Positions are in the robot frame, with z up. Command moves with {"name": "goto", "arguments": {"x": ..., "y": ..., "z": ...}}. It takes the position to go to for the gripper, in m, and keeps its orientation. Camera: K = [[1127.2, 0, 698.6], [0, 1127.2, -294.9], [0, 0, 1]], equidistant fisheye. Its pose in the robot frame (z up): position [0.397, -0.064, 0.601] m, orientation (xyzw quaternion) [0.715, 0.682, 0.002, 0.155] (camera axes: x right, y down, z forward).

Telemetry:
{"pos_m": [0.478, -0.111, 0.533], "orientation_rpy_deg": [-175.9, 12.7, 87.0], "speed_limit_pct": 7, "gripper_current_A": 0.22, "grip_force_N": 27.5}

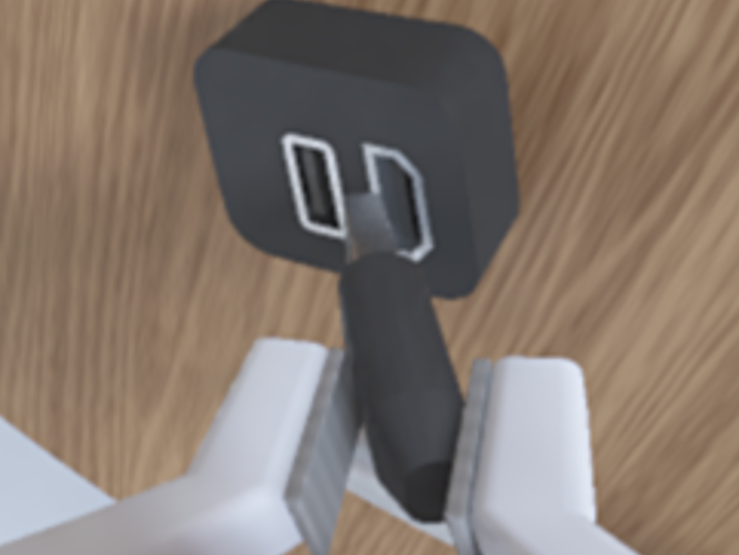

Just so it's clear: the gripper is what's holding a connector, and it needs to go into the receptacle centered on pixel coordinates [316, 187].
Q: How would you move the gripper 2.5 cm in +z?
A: {"name": "goto", "arguments": {"x": 0.478, "y": -0.111, "z": 0.558}}
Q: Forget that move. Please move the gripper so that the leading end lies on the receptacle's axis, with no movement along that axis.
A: {"name": "goto", "arguments": {"x": 0.475, "y": -0.118, "z": 0.533}}
